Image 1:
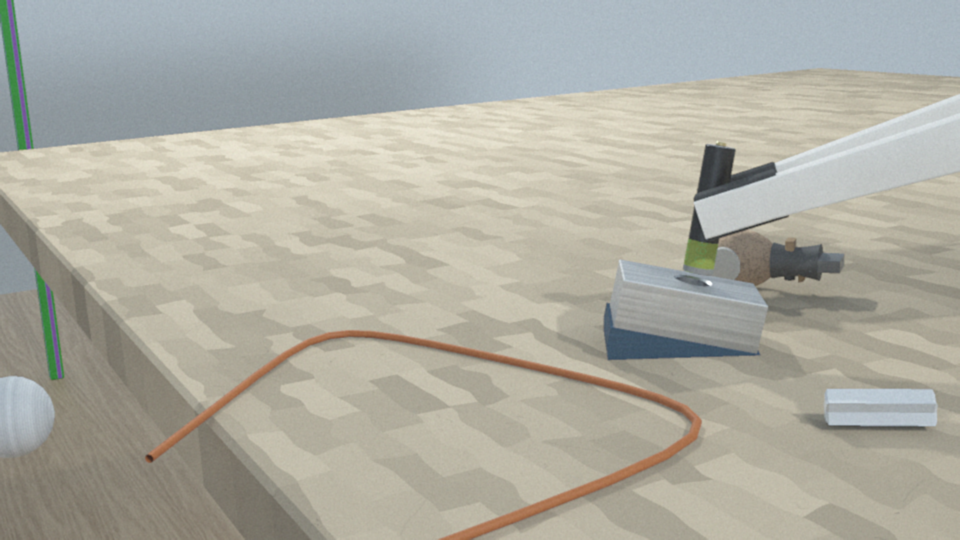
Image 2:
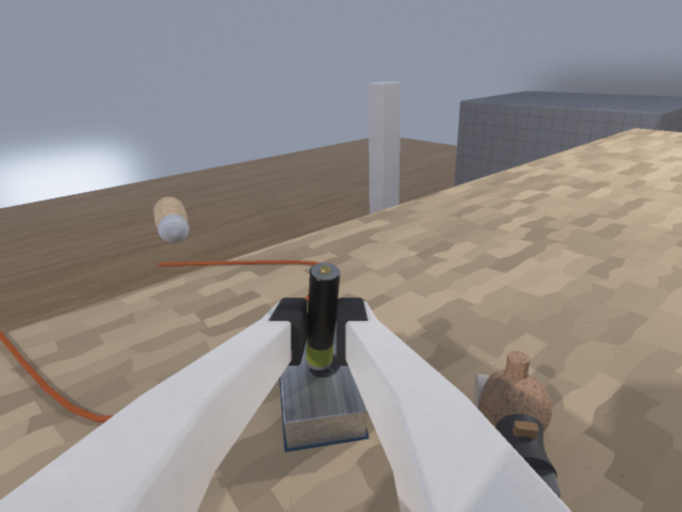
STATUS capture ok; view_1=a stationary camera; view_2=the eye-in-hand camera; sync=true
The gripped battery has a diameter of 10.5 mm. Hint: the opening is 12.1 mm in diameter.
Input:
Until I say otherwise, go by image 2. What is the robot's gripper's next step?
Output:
Tilt the gripped battery's tail end 5° left, pivoting on its tip. Shift the gripped battery 1.9 mm right and 0.8 mm away from the camera. Then slide it straight in.
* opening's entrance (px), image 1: (692, 280)
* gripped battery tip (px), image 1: (697, 272)
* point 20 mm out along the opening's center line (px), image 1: (705, 224)
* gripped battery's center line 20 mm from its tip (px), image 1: (708, 215)
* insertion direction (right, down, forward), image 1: [-0.17, 0.95, 0.24]
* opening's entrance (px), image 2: (323, 364)
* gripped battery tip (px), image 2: (318, 360)
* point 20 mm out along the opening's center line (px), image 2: (322, 329)
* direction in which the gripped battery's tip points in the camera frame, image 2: [-0.08, 0.82, 0.57]
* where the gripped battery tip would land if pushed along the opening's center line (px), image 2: (319, 365)
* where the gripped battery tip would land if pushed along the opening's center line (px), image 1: (695, 282)
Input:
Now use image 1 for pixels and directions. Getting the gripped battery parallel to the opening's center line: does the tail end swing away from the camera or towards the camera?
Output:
towards
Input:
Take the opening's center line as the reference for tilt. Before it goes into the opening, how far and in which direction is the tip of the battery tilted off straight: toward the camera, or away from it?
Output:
4° toward the camera
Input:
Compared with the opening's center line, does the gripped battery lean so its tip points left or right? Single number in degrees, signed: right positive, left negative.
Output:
2
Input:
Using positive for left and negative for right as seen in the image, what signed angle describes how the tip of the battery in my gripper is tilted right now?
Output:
-2°
